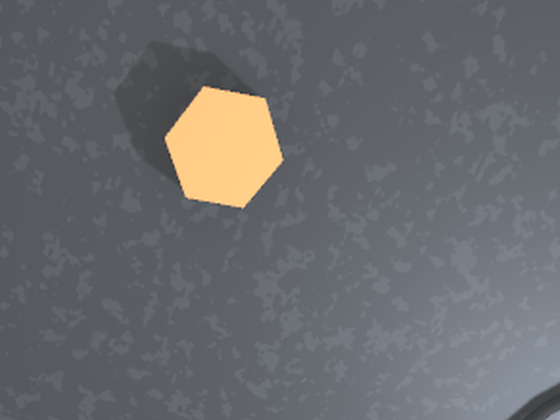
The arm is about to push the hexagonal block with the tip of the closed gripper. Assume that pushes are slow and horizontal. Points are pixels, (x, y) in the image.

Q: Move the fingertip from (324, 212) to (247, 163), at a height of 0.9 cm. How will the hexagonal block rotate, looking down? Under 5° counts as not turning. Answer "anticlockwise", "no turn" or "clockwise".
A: no turn
